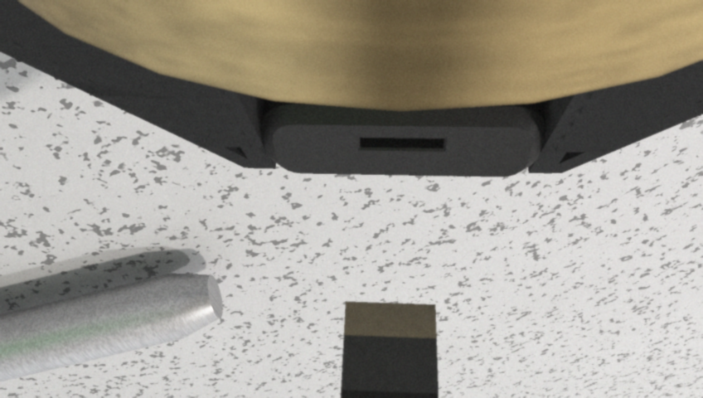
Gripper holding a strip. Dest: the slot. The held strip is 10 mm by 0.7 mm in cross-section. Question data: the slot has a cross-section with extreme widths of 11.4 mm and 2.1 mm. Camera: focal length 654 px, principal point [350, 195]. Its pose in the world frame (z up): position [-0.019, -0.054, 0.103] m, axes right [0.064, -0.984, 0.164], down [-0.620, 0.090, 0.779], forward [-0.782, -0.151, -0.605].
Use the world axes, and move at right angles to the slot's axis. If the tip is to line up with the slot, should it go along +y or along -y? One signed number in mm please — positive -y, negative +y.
1.1
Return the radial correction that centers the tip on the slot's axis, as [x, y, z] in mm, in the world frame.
[-1.2, -1.1, 0.2]
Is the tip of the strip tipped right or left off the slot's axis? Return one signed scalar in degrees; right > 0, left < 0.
-1
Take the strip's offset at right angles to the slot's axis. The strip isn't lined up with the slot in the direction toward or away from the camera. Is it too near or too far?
Too near
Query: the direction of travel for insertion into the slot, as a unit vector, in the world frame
[0.04, -0.22, -0.97]
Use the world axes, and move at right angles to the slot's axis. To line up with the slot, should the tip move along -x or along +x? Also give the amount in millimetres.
1.2 mm -x
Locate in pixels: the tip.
[390, 304]
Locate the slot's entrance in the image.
[401, 144]
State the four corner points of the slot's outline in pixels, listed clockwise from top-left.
[359, 138], [444, 140], [443, 150], [359, 149]
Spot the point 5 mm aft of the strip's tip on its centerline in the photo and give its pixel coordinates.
[389, 346]
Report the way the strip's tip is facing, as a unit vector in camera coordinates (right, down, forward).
[0.04, -0.82, 0.58]
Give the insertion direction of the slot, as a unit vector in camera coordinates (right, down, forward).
[0.06, -0.80, 0.59]
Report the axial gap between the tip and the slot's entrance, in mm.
24.7
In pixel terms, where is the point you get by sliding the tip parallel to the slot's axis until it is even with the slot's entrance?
[394, 138]
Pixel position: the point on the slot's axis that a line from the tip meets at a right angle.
[398, 309]
